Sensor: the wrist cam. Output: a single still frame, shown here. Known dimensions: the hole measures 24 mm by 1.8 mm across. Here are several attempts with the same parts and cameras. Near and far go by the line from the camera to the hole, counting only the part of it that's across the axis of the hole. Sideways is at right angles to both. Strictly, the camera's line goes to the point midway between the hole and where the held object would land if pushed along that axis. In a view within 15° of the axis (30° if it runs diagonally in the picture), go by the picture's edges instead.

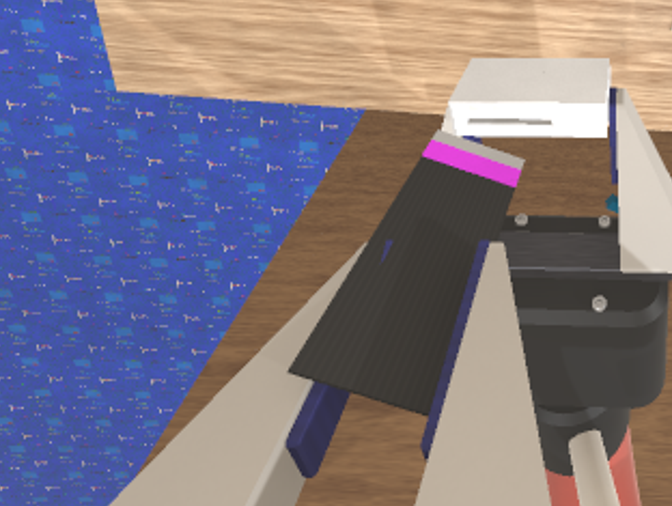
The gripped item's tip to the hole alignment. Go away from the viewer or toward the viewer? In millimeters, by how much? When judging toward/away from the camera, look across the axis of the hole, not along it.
Away, 1.3 mm
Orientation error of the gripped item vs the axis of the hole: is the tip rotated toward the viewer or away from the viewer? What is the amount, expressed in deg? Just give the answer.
Away, 2 degrees
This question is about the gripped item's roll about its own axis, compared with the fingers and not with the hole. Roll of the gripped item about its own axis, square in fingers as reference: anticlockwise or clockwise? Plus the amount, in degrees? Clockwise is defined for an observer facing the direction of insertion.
Clockwise, 21 degrees
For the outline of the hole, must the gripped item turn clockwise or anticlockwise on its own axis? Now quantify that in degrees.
Anticlockwise, 21 degrees
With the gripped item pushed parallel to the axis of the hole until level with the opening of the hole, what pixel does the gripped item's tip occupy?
[494, 113]

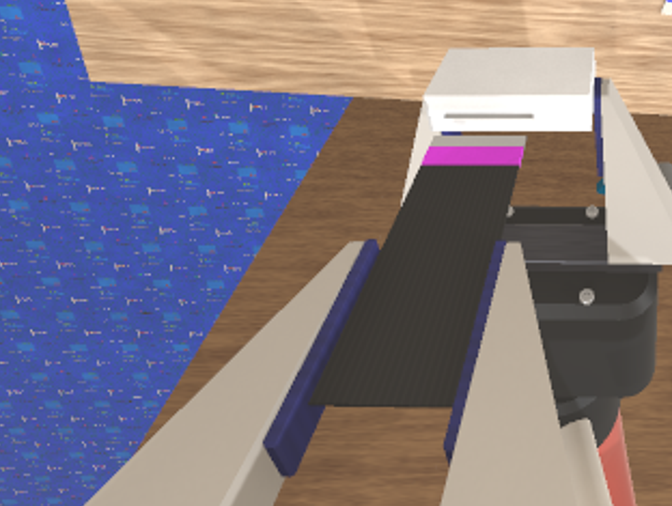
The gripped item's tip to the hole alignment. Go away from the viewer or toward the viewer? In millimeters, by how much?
0.0 mm
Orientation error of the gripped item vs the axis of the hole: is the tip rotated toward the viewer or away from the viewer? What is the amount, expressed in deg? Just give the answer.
0 degrees
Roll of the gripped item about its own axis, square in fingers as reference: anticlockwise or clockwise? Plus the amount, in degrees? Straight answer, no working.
0 degrees
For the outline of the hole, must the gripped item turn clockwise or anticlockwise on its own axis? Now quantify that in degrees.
0 degrees
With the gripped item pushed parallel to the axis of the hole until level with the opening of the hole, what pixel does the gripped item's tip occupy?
[487, 116]

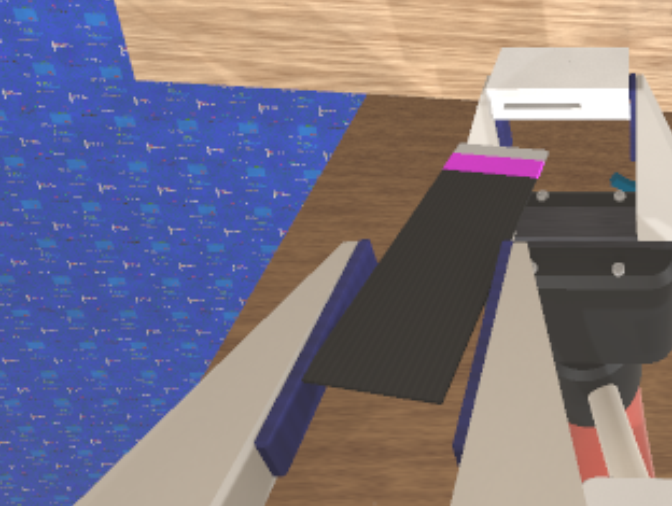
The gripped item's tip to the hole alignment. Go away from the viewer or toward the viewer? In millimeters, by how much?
Away, 7.2 mm
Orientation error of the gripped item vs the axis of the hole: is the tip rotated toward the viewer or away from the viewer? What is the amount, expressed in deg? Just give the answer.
Away, 4 degrees
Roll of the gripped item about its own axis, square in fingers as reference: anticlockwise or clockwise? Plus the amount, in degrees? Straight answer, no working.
0 degrees
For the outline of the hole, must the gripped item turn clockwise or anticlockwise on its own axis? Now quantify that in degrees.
0 degrees
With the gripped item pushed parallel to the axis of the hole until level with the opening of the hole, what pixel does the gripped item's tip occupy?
[523, 82]

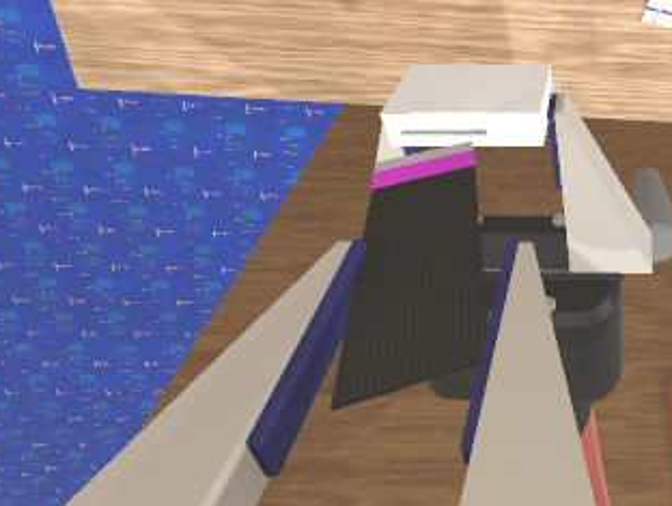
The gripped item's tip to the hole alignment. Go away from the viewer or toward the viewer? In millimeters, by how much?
Away, 3.2 mm
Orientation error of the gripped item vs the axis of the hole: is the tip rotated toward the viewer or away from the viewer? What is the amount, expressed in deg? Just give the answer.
Away, 15 degrees
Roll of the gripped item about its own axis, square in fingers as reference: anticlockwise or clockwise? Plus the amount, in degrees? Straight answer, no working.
Anticlockwise, 3 degrees
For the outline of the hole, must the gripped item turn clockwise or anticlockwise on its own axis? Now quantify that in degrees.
Clockwise, 2 degrees
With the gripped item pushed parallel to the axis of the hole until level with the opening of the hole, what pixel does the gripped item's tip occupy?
[440, 122]

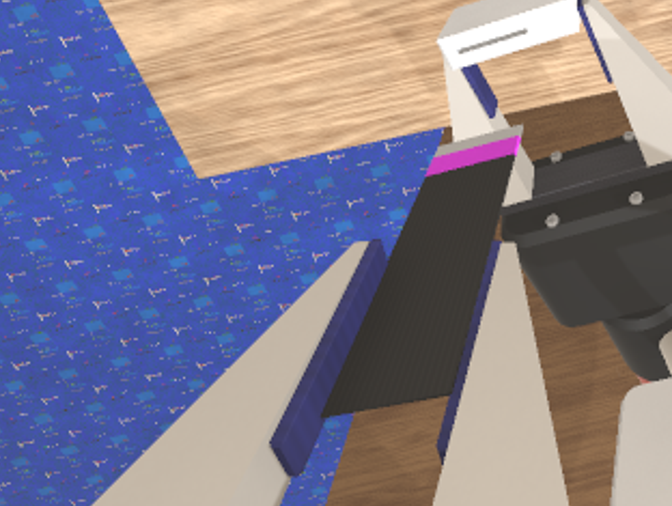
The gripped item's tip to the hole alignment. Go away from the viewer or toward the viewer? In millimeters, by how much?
Toward, 3.6 mm
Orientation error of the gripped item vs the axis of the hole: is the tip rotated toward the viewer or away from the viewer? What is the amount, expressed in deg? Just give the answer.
Toward, 4 degrees
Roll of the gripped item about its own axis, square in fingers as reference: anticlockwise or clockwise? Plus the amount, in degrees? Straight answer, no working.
Anticlockwise, 18 degrees
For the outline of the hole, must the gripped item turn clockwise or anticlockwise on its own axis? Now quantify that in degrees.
Clockwise, 1 degree
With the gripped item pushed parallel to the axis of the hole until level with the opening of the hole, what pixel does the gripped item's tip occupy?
[505, 56]
